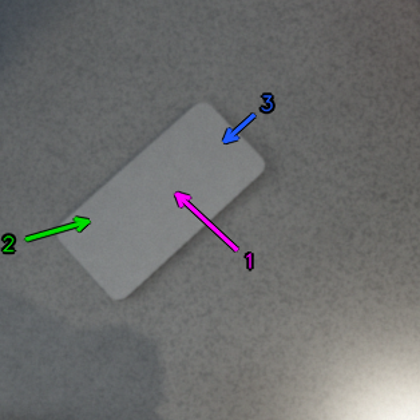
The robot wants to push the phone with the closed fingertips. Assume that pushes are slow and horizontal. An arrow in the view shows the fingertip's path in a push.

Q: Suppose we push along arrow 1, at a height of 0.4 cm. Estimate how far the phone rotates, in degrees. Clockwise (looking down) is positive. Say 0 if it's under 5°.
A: -19
